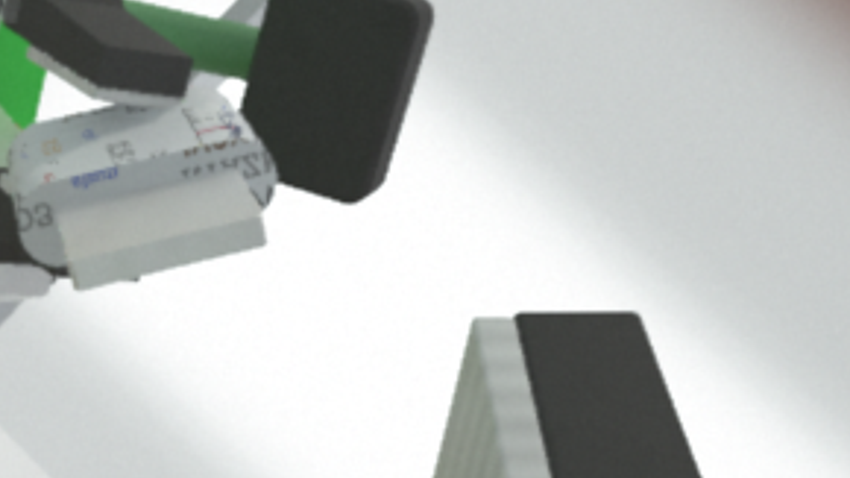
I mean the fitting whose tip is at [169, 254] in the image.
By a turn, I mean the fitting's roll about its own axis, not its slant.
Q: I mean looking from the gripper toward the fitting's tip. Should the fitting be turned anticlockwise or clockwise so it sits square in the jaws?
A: Anticlockwise
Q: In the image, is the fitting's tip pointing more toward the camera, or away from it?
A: Toward
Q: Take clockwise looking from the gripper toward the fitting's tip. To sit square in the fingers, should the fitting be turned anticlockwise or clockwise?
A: Anticlockwise
